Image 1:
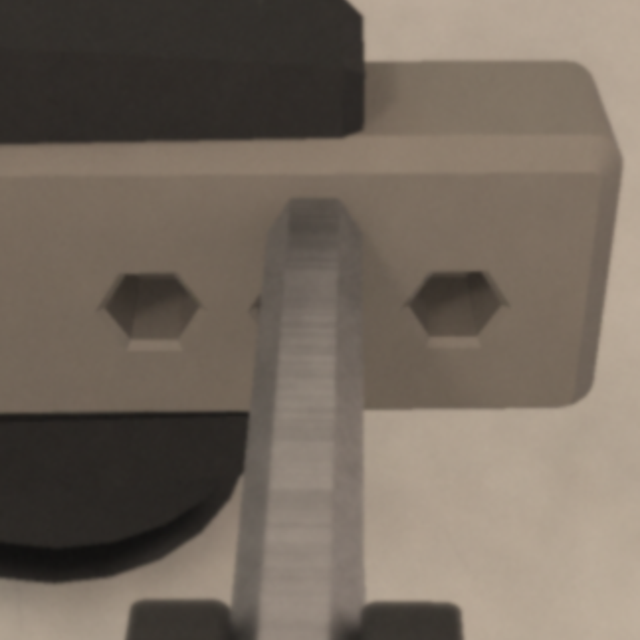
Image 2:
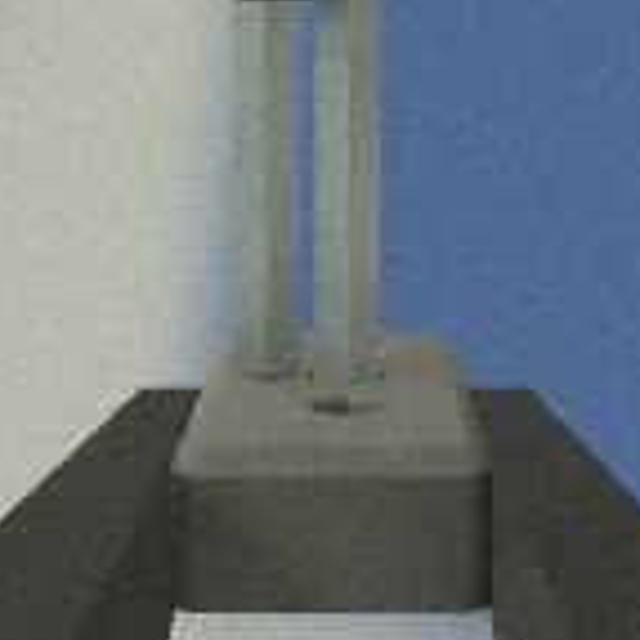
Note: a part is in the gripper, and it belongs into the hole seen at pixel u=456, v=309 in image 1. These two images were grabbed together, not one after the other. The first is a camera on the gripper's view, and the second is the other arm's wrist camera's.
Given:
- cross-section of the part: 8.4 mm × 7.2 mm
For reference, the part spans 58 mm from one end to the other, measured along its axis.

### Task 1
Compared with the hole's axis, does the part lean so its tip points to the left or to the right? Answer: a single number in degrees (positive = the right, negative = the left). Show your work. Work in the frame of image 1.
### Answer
Tip at [315, 229]
30 mm back along its center line: [303, 474]
If it were straight, that would be at [320, 474]
The difference has a component of 17.1 px to the left
At about 14.27 px/mm, that's 17.1 / 14.27 = 1.2 mm
Its tail end leans asin(1.2 / 30) = 2° that way, so its tip points to the right
Answer: 2
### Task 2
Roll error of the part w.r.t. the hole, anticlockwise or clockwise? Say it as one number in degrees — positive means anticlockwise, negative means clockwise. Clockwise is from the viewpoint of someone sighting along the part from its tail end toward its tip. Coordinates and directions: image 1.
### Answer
0
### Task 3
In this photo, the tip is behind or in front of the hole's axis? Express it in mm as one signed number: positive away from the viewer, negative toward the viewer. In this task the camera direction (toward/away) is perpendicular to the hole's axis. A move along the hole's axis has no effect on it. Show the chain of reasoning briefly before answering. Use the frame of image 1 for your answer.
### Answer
Image 1: tip at [315, 229], hole at [456, 309]
Image 2: tip at [268, 371], hole at [348, 352]
Let g be the gap along the axis, d the offset away from image 1's camera, and s the offset to the right in image 1
s ≈ -11.9 mm
In image 1 it looks -8.7 mm out along the axis: 0.62 g + 0.78 d + 0.06 s = -8.7
In image 2 it looks -2.3 mm out along the axis: 0.98 g + 0.02 d + 0.2 s = -2.3
Solving: g = 0.3 mm, d = -10.5 mm
Answer: -10.5
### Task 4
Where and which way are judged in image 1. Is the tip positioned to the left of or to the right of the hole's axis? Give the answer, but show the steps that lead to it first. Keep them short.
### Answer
Tip at [315, 229], hole at [456, 309]
Gap along the axis ≈ 0.3 mm
Pushed straight in, it lands at [315, 227]
Its miss has a component of 132.7 px to the left
Scale that way ≈ 11.16 px/mm
Offset = 132.7 / 11.16 = 11.9 mm
Answer: Left
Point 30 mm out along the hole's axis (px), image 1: [495, 561]
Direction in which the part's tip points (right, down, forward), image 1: [0.02, -0.53, 0.84]
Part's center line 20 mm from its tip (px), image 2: [266, 201]
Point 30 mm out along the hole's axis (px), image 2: [348, 110]
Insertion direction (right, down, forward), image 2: [0.00, 0.99, 0.13]
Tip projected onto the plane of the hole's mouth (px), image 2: [268, 374]
